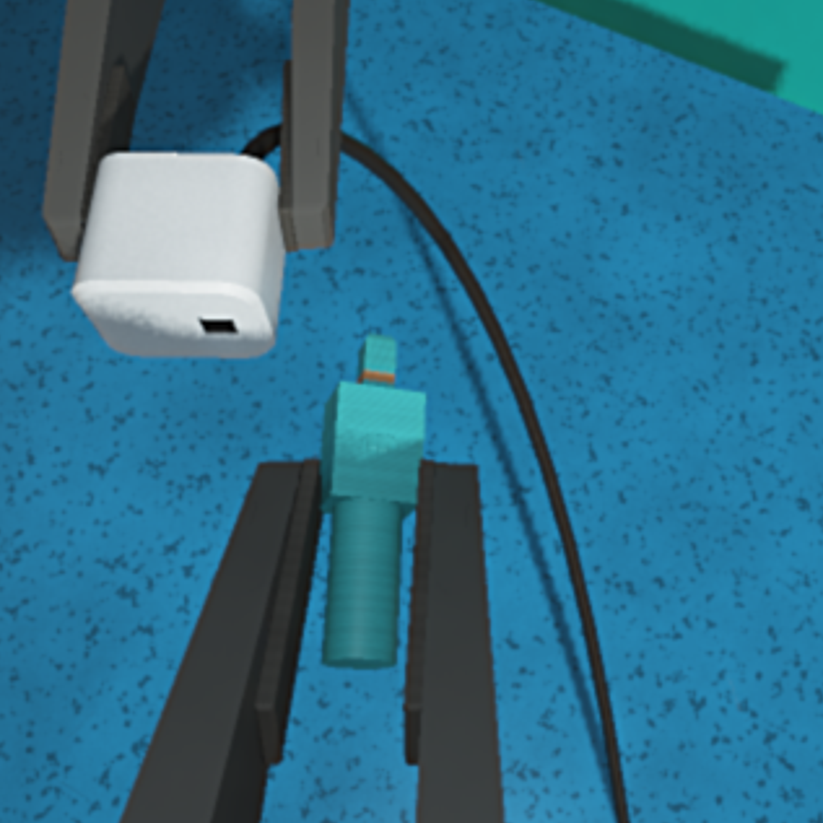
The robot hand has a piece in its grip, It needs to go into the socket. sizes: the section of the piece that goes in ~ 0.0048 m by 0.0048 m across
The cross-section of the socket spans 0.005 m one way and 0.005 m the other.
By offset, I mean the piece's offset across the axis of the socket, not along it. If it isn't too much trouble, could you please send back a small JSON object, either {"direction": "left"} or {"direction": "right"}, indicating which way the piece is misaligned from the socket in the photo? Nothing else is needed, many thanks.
{"direction": "right"}
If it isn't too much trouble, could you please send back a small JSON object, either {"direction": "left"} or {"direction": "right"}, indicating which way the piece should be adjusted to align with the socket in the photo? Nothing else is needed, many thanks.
{"direction": "left"}
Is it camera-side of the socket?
Yes.
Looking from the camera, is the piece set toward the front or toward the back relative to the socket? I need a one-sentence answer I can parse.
It is set toward the front.
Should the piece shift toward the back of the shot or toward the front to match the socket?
Toward the back
